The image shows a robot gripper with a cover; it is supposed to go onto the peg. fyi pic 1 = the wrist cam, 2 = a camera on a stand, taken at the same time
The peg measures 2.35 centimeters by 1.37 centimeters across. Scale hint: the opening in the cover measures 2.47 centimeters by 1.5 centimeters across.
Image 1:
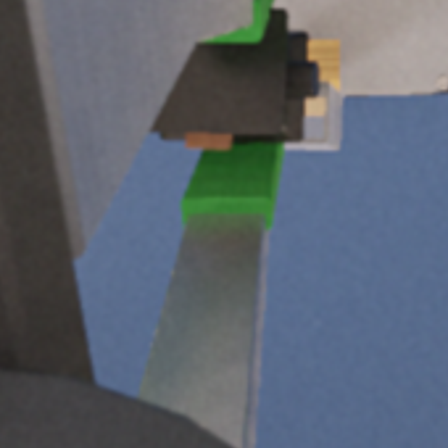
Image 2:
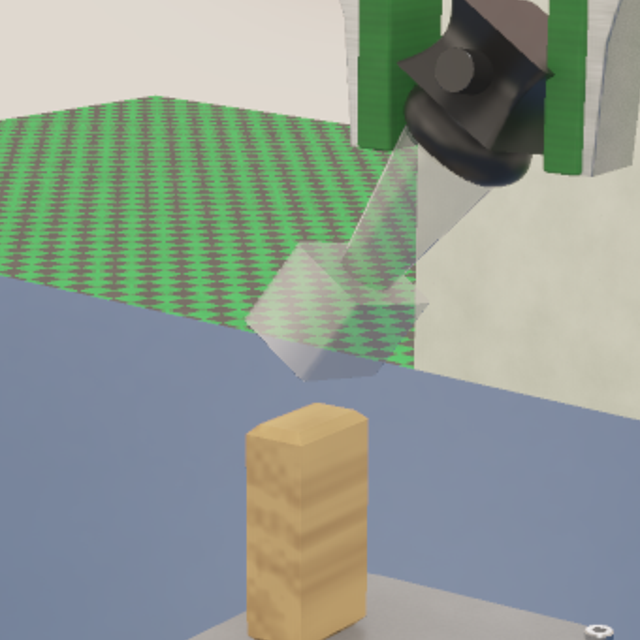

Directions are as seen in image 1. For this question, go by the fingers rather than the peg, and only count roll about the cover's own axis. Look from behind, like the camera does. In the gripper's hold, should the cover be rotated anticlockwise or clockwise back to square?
It should be rotated clockwise by 4 degrees.
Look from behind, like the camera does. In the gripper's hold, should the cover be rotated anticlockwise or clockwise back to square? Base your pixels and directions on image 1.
It should be rotated clockwise by 4 degrees.
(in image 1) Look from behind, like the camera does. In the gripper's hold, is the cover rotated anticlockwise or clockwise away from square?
It's rotated anticlockwise by 4 degrees.
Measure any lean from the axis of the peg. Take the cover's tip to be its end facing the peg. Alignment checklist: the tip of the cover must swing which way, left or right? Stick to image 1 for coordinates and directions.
left
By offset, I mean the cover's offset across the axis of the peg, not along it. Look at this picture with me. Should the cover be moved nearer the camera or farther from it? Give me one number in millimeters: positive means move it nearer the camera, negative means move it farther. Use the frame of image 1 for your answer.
+1 mm
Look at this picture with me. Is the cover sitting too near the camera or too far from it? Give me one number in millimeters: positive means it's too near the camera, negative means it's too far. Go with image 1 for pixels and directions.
-1 mm
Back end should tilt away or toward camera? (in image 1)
away
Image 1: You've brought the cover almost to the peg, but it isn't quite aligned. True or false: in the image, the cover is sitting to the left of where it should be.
True
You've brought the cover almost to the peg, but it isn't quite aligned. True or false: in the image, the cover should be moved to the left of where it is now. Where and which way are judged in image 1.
False
